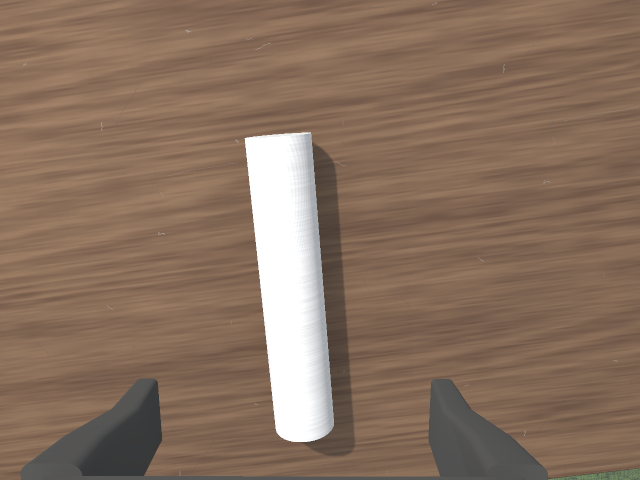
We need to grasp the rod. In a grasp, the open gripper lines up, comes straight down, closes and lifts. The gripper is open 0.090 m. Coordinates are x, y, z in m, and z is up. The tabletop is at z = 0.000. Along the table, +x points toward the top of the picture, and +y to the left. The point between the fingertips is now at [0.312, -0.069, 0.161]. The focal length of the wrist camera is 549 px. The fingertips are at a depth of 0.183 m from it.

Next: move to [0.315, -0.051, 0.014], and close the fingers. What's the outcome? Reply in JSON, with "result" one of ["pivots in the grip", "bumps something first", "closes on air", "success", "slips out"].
{"result": "success"}
